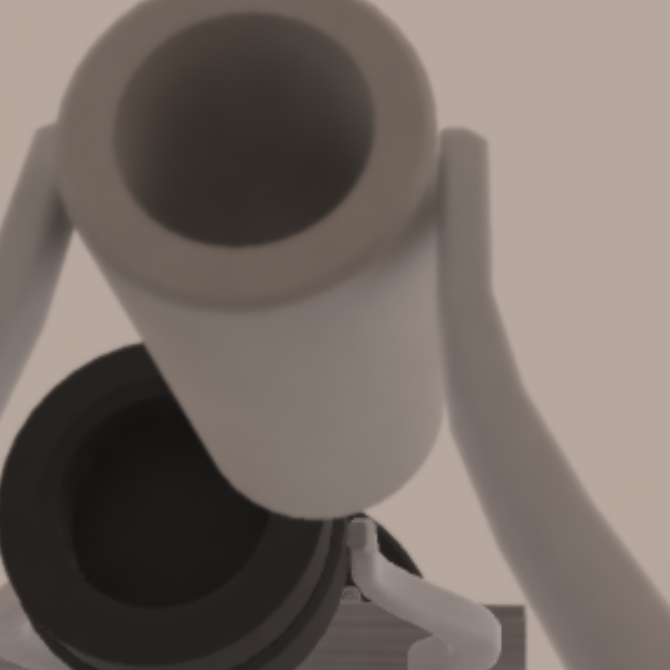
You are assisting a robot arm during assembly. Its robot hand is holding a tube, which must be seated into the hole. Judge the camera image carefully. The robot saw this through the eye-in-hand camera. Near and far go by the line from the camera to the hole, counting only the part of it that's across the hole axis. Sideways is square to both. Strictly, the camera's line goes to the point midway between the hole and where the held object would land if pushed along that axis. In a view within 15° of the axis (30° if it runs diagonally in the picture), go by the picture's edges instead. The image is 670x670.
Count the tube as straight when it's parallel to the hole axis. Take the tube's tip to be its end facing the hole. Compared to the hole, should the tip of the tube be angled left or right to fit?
Left.
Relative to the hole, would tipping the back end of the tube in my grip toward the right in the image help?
Yes
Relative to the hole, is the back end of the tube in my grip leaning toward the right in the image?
No
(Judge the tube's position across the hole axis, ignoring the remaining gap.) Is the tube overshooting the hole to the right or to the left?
right
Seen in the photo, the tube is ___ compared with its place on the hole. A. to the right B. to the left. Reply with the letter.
A
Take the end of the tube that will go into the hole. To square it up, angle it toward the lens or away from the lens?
Toward the lens
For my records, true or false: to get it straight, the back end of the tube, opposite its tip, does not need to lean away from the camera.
False
